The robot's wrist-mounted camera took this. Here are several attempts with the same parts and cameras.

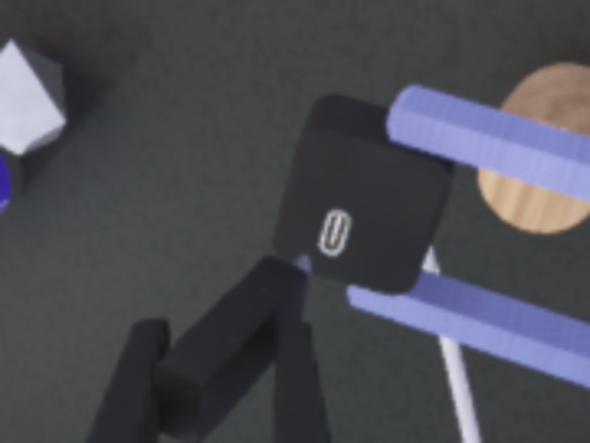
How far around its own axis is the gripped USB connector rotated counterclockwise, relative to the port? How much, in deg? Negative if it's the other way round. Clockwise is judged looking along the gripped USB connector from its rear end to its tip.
5.9

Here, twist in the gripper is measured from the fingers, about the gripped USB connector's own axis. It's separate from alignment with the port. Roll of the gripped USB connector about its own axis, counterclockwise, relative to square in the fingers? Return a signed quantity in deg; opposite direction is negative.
-7.4

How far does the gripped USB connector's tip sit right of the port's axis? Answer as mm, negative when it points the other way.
-3.4

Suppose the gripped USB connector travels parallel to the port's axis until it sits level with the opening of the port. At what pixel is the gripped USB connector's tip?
(317, 228)

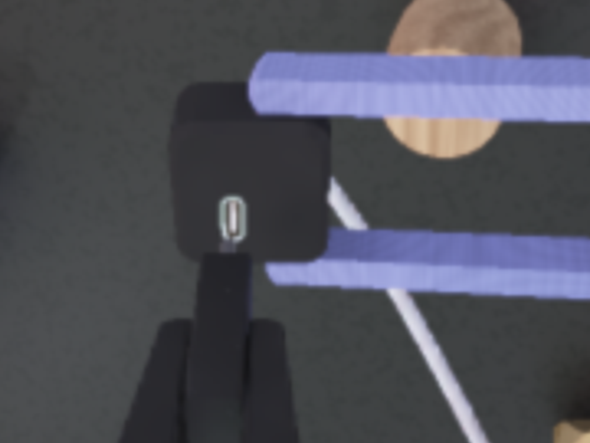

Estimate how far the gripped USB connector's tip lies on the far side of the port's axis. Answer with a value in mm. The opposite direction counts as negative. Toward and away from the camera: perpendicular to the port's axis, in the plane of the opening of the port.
0.0

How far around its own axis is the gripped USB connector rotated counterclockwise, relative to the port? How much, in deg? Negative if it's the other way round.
0.0

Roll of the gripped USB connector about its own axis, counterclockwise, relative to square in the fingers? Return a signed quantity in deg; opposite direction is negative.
0.0

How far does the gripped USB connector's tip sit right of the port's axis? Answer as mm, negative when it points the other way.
0.0

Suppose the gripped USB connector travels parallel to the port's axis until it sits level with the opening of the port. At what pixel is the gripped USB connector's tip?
(233, 218)

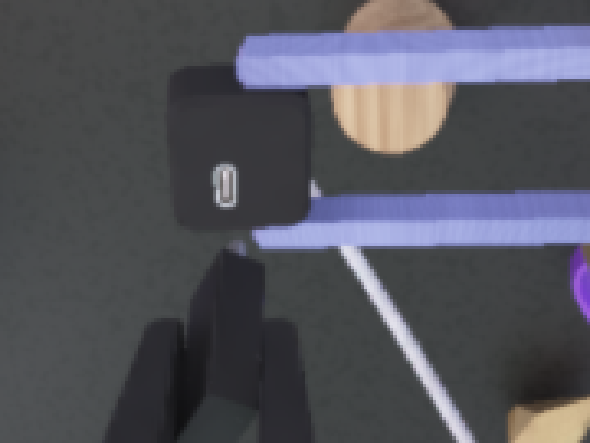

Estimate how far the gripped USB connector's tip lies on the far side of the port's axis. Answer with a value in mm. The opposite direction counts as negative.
-4.6

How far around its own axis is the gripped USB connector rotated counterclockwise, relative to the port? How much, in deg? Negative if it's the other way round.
-26.9

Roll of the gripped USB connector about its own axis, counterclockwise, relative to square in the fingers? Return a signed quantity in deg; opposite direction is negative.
-26.9

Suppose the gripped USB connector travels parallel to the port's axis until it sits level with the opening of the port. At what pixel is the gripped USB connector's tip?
(225, 166)

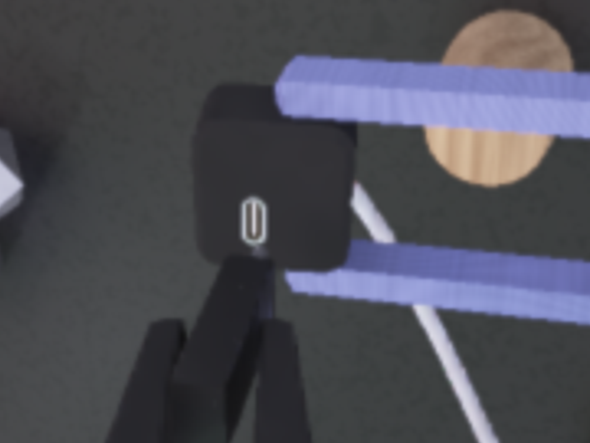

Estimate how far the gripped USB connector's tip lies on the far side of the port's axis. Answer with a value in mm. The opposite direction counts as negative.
2.3

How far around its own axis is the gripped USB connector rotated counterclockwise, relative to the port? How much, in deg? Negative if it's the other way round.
0.7

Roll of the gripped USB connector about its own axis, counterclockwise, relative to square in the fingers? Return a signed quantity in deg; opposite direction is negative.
-0.5

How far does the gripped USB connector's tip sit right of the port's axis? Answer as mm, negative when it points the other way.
2.7

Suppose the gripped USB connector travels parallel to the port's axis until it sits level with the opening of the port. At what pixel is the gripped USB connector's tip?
(265, 234)

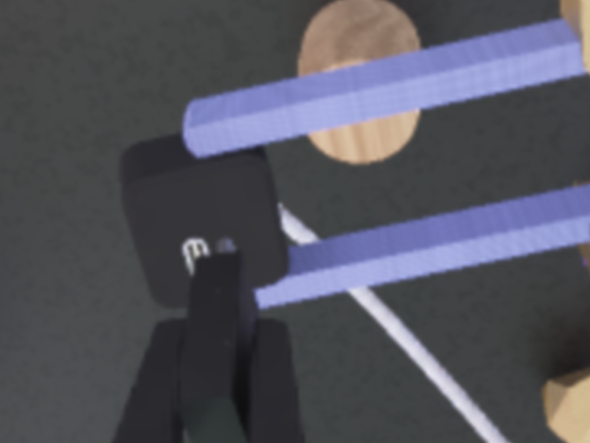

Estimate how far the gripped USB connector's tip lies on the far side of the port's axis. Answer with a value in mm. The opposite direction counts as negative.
-11.7

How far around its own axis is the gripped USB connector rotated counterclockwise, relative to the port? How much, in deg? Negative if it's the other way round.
2.7

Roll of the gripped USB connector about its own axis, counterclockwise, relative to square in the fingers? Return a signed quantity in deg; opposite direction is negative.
12.0

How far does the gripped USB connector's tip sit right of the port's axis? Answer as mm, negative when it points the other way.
5.8

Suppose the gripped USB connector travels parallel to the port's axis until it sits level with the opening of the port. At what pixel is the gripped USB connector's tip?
(217, 204)

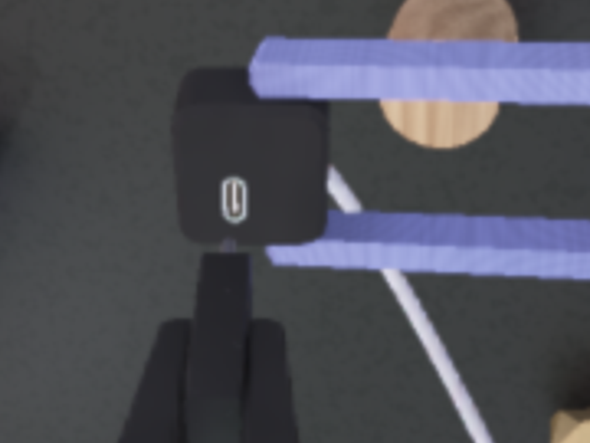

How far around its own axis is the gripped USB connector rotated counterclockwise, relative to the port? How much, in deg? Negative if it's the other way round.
0.0

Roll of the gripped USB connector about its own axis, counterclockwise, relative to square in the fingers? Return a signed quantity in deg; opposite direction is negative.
0.0

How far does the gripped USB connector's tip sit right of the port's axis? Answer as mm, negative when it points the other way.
0.1

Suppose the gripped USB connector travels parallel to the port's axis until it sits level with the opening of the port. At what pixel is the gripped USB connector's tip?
(234, 200)

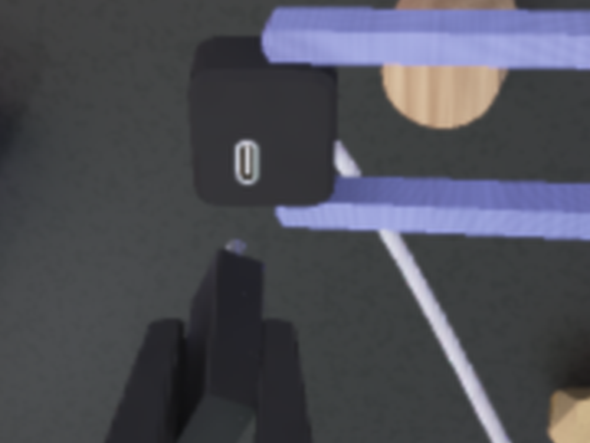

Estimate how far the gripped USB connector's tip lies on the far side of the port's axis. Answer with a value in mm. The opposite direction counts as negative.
0.9

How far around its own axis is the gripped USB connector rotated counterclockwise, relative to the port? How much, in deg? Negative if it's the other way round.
-24.2

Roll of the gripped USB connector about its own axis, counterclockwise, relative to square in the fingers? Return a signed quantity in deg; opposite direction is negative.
-24.2

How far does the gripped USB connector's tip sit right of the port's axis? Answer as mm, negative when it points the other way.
-1.7

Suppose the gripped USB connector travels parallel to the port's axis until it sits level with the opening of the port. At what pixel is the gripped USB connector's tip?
(238, 165)

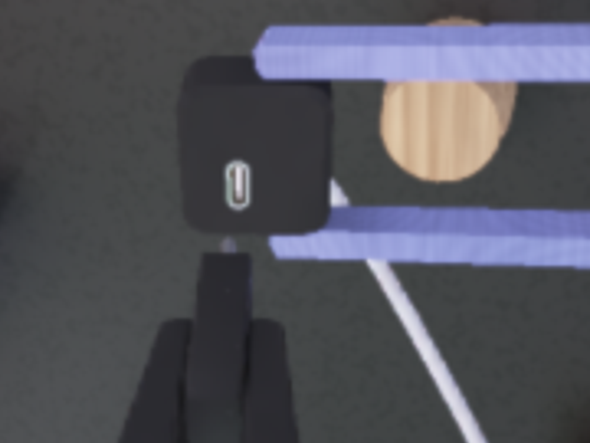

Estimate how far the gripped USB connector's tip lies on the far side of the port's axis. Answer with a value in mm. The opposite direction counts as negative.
3.9

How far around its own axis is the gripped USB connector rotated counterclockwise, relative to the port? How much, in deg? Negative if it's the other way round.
0.0

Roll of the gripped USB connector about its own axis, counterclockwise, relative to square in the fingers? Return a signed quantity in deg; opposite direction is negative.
0.0

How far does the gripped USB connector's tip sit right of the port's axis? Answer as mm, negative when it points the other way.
-0.1

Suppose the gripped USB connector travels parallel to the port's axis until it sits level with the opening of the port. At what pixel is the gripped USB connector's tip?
(235, 202)
